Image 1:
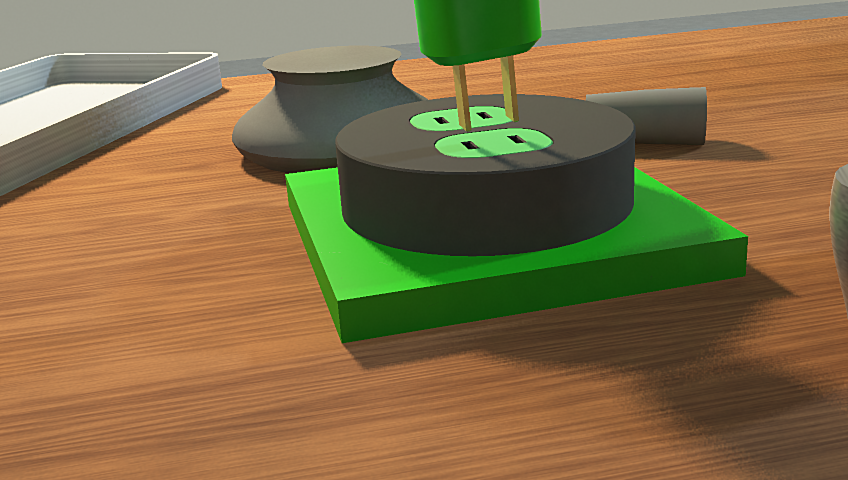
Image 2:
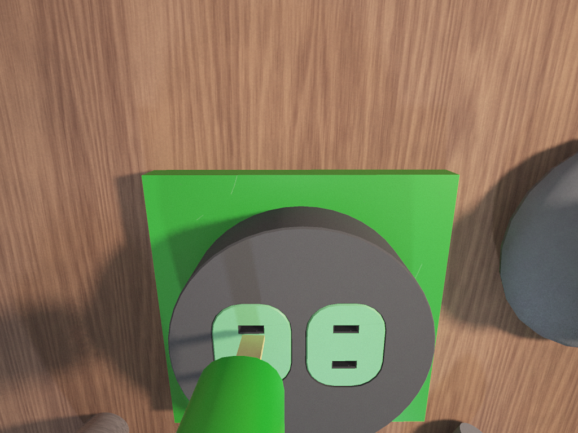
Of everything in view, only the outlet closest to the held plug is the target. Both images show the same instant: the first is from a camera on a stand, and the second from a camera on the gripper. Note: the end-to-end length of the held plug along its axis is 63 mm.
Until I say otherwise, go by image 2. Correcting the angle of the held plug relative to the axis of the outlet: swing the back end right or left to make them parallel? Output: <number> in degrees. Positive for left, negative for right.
-2

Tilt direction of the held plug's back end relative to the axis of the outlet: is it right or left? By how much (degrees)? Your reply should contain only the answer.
2 degrees left

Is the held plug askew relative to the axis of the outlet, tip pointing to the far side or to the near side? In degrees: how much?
4 degrees to the far side

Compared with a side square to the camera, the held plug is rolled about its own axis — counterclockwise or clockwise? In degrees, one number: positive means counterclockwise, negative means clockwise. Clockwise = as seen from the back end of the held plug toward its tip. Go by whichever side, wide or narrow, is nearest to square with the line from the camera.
+12

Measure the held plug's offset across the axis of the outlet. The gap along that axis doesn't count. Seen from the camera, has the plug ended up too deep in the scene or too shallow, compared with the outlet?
Too shallow

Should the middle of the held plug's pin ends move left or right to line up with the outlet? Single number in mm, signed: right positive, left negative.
-1
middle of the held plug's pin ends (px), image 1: [489, 124]
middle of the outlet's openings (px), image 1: [493, 142]
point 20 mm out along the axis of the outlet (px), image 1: [490, 64]
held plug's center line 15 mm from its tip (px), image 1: [483, 66]
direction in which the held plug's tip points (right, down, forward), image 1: [0.12, 0.91, 0.40]
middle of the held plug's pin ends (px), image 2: [254, 356]
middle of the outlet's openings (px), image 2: [252, 347]
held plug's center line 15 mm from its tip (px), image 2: [246, 394]
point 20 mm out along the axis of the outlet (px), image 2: [242, 401]
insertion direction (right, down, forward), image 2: [-0.01, -0.29, 0.96]
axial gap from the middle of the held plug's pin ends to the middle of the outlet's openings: 5 mm
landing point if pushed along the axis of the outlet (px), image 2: [255, 345]
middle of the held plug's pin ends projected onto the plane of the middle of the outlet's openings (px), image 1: [489, 141]
